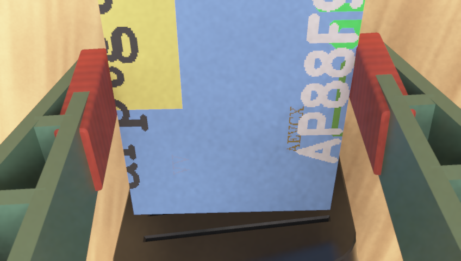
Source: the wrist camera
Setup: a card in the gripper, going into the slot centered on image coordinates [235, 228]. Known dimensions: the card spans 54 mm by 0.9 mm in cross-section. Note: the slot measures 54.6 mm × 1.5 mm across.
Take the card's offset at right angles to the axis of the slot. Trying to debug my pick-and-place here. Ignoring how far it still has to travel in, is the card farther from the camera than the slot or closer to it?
Closer
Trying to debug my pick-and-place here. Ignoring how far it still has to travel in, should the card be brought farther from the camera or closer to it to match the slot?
Farther
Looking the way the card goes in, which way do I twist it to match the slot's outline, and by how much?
Clockwise, 2°
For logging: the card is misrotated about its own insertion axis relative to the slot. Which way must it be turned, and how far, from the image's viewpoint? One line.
clockwise 2 degrees
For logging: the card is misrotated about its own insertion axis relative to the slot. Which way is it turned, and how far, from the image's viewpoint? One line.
counterclockwise 2 degrees
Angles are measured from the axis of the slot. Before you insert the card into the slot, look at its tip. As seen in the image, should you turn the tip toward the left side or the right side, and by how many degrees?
The right side, 9 degrees
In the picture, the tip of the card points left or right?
left
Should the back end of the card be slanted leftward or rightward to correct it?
It should be slanted leftward.
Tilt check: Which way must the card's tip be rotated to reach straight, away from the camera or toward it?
The tip must be rotated 7° toward the camera.
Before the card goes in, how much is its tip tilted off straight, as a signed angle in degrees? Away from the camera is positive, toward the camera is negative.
+7°
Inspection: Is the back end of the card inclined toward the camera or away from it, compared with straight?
The back end is inclined 7° toward the camera.
